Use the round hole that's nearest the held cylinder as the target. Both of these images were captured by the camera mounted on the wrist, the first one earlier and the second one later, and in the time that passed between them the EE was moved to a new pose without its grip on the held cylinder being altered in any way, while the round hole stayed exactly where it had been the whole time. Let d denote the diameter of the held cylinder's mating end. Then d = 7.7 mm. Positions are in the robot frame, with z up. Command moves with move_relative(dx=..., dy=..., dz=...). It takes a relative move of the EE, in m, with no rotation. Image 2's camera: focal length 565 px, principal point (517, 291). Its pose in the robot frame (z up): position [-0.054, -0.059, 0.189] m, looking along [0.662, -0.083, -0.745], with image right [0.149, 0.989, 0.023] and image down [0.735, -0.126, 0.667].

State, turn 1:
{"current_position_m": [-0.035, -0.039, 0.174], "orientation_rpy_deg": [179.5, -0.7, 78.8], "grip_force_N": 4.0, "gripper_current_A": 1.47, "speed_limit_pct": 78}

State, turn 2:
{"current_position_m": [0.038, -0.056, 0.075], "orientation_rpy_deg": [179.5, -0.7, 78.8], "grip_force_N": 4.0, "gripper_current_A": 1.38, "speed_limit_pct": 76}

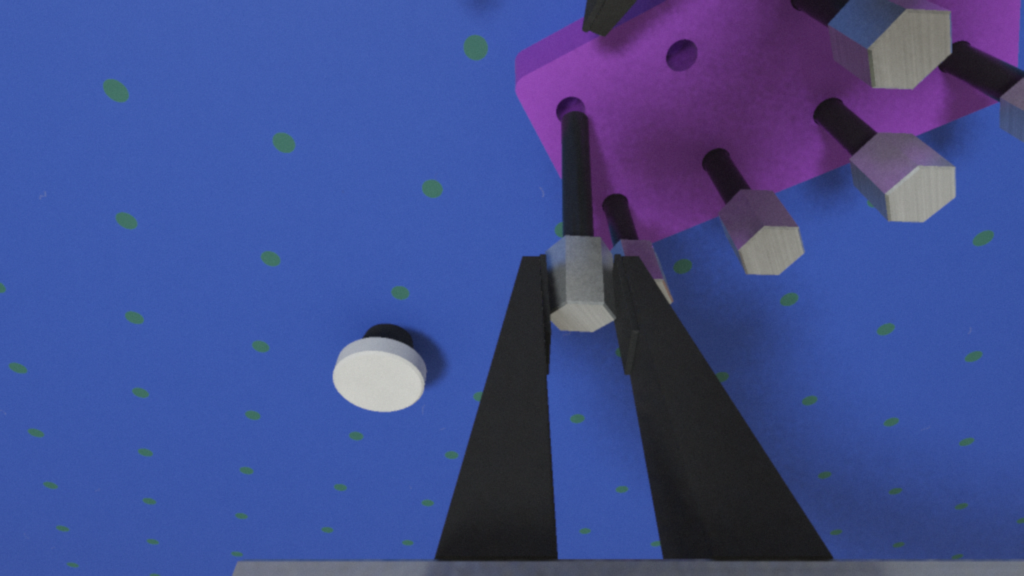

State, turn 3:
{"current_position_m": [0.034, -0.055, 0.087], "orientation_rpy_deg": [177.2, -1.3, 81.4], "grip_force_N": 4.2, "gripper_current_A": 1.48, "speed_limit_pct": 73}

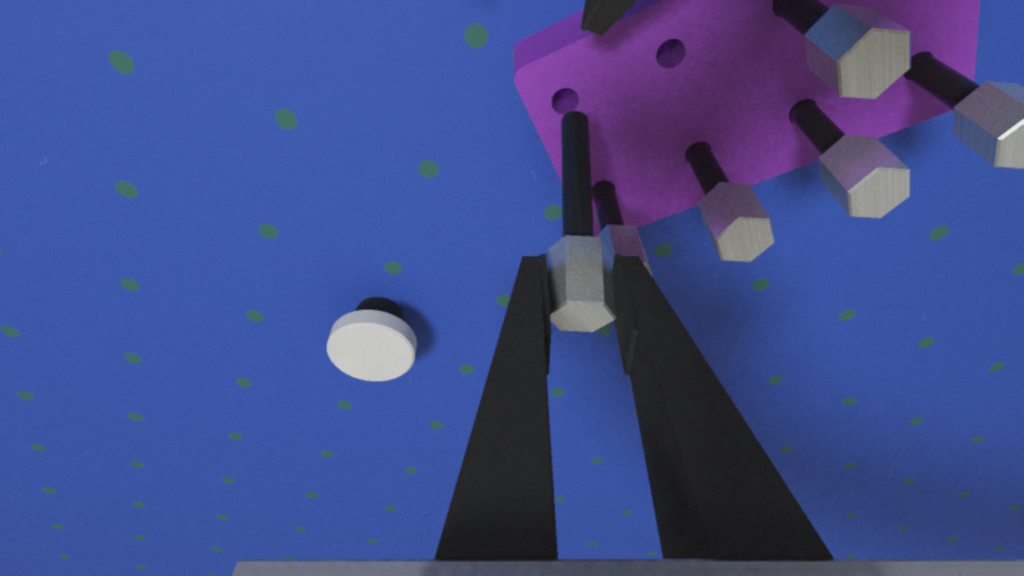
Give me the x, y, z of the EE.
[0.034, -0.055, 0.087]
